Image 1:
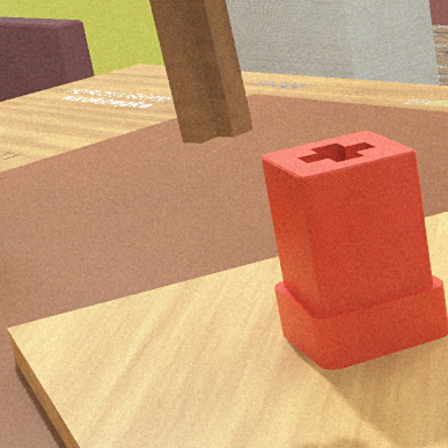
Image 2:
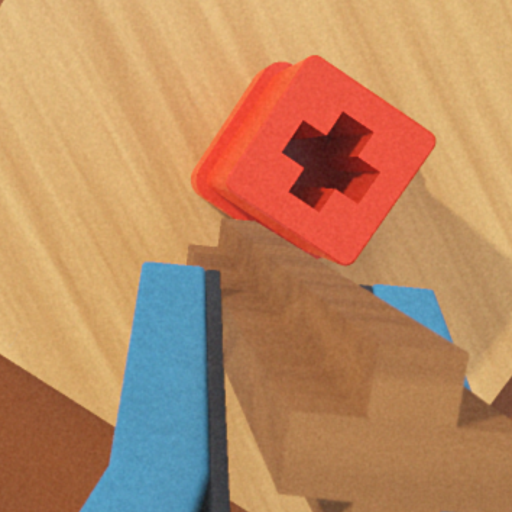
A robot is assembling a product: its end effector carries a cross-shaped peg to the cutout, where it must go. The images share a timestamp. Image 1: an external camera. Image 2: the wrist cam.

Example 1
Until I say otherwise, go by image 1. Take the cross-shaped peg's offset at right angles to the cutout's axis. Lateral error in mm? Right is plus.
-22 mm
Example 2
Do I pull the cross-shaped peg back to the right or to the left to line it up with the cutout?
right
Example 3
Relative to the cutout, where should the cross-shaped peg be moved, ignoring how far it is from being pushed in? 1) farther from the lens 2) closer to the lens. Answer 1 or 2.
1
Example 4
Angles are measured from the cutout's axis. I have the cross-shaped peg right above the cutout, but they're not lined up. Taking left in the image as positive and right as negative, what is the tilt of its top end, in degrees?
2°
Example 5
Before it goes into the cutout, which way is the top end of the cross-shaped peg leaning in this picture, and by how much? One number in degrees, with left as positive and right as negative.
2°
